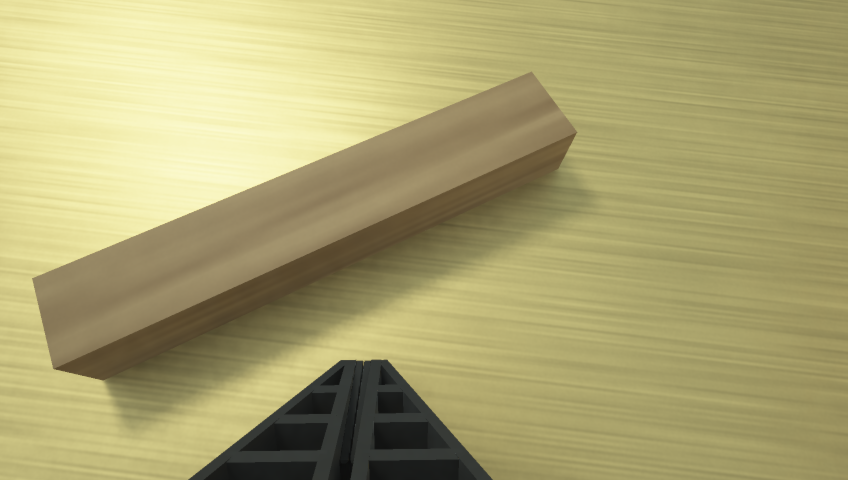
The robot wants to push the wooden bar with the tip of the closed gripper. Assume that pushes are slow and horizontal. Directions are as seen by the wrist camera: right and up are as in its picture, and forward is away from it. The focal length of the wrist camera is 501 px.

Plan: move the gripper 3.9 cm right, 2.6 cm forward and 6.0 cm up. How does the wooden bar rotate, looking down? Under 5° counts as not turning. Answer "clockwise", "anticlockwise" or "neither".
anticlockwise

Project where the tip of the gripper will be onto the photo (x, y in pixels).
[520, 123]

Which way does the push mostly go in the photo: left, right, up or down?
up
